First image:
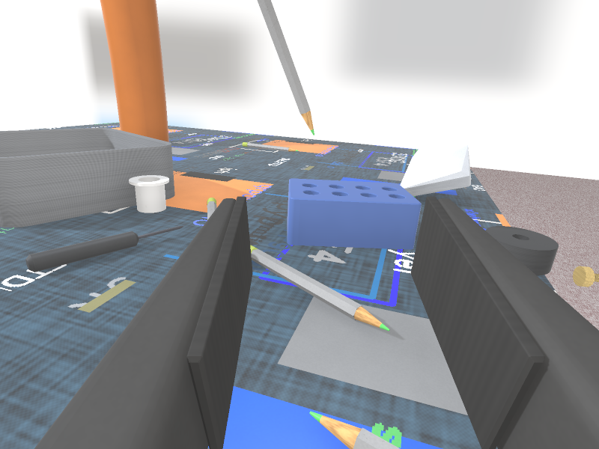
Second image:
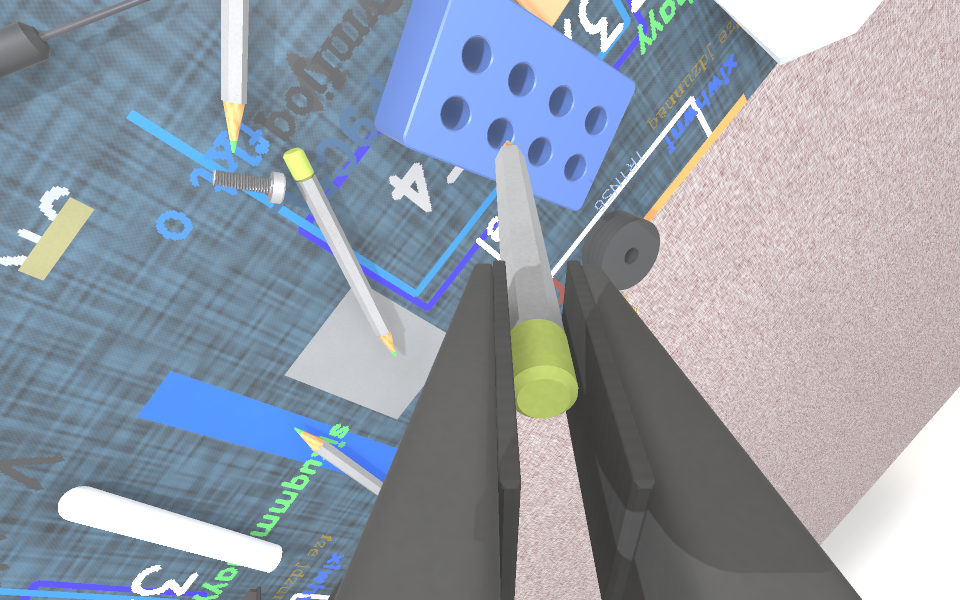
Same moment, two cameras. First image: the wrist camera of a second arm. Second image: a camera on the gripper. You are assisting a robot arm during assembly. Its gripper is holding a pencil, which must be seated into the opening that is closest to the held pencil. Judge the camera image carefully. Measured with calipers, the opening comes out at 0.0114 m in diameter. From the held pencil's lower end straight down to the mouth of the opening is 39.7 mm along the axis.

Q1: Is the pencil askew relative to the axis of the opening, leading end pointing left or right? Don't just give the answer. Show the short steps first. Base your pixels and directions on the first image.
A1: Leading end at (314, 135)
50 mm back along its center line: (285, 58)
If it were straight, that would be at (319, 51)
The difference has a component of 32.4 px left
At about 1.67 px/mm, that's 32.4 / 1.67 = 19.4 mm
Its tail end leans asin(19.4 / 50) = 23° that way, so its leading end points right
Answer: right

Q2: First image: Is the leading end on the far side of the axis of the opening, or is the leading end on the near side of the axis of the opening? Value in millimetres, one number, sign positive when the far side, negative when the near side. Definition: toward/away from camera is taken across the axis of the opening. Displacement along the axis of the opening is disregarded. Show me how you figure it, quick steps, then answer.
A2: The first image: leading end at (314, 135), opening at (311, 192)
The second image: leading end at (507, 141), opening at (456, 114)
Let g be the gap along the axis, d the offset away from the first image's camera, and s the offset to the right in the first image
s ≈ -0.9 mm
In the first image it looks 37.7 mm out along the axis: 0.97 g + 0.26 d = 37.7
In the second image it looks 2.6 mm across the axis (down is positive): -0.99 d + 0.16 s = 2.6
Solving: g = 39.6 mm, d = -2.8 mm
Answer: -2.8

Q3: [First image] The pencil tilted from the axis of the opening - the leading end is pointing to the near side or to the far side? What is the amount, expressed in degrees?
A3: 17 deg to the far side

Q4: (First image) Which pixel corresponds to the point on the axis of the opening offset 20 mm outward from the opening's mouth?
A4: (313, 164)

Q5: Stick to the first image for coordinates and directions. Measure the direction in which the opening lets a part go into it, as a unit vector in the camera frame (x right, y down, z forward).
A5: [-0.05, 0.94, 0.35]

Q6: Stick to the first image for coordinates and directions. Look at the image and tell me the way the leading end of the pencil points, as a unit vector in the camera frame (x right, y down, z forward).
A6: [0.35, 0.76, 0.55]

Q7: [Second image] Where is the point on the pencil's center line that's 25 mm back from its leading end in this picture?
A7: (511, 167)

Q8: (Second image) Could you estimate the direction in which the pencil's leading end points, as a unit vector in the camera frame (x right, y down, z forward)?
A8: [0.00, -0.53, 0.85]

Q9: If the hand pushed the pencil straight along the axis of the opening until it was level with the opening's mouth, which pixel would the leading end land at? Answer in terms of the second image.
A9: (450, 120)

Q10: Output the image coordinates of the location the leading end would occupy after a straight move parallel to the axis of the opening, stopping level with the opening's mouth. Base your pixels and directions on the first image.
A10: (310, 193)
